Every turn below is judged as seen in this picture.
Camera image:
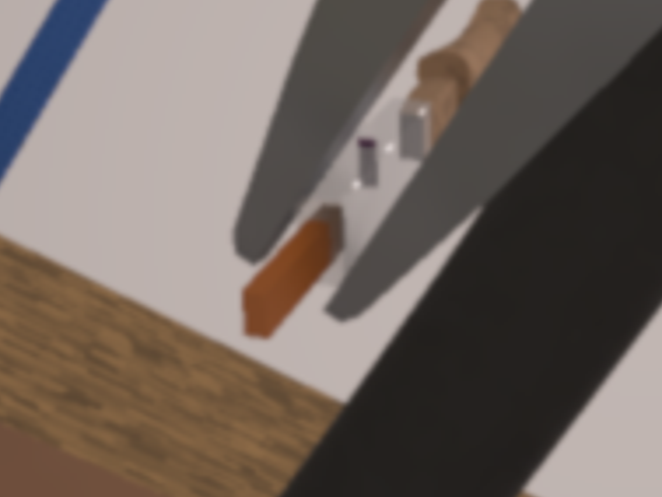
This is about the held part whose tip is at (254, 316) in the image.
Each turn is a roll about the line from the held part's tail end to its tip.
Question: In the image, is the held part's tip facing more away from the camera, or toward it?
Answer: Toward
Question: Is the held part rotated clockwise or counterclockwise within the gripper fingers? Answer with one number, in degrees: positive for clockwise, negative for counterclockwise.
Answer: -30
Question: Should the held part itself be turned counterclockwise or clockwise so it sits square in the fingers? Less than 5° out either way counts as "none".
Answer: Clockwise
